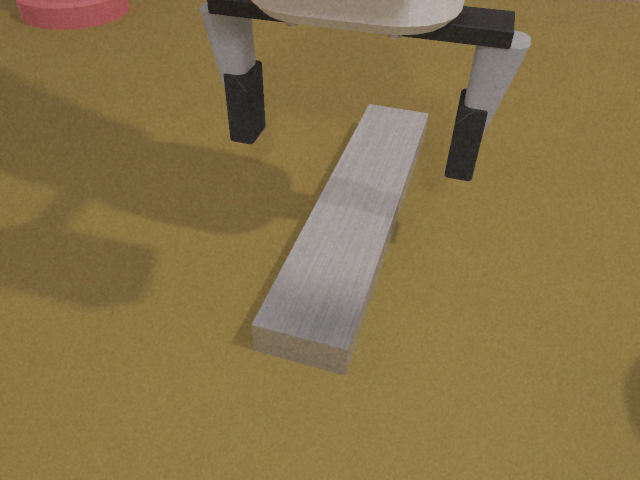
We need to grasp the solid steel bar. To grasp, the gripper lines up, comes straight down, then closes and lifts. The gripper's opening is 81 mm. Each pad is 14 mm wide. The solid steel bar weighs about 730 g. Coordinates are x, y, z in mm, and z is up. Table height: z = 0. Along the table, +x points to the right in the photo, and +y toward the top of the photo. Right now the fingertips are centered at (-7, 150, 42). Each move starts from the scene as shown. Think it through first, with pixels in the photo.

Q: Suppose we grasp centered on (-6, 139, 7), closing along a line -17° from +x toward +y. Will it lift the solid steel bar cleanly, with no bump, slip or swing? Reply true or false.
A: Open fingertips: (265, 213) and (438, 250)
Their height above the table: 7 mm
Way in: clear.
The fingers overlap it by 8 mm from their tips.
Width at the pads: 35 mm
Once gripped, the pads press on it head-on.
Weight: about 730 g
Center of mass: (360, 206), 19 mm horizontally from the middle of where it's gripped
The pads can hold that.
Answer: true

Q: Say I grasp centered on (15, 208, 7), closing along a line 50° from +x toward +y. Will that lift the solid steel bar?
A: Open fingertips: (336, 182) and (421, 122)
Their height above the table: 7 mm
Way in: a finger hits the solid steel bar at (336, 184).
Answer: No.
